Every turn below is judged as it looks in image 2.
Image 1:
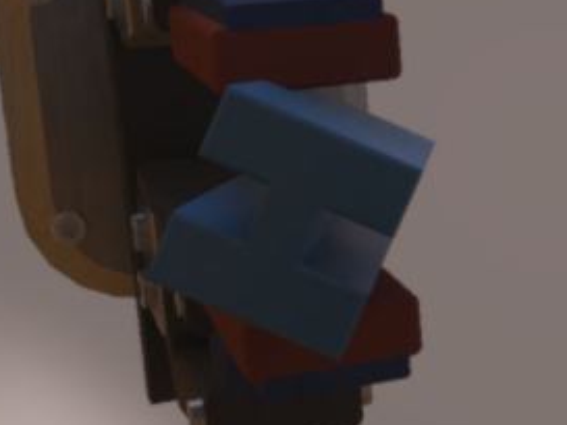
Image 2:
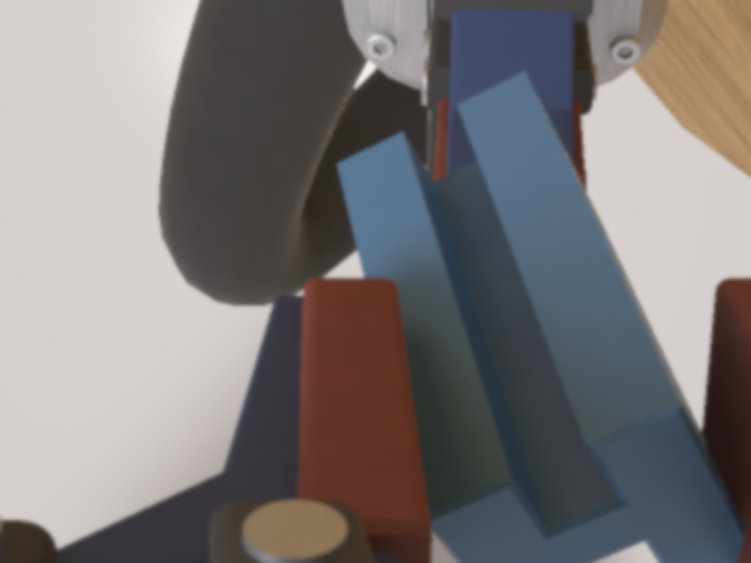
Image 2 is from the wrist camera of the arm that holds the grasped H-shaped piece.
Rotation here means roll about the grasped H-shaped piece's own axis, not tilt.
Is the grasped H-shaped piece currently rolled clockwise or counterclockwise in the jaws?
counterclockwise
